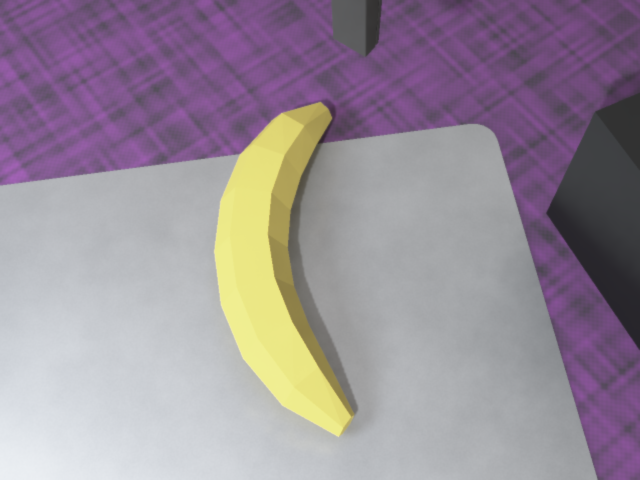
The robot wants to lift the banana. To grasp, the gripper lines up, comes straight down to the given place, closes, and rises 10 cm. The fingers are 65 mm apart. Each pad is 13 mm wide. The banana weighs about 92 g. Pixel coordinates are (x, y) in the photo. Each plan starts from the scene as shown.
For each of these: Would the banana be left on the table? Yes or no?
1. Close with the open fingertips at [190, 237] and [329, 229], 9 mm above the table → No
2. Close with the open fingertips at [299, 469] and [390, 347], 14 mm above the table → Yes
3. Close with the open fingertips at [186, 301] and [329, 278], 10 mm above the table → No
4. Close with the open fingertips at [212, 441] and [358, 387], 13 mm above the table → Yes
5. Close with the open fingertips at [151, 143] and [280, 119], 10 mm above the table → Yes
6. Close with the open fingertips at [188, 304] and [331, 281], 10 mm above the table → No
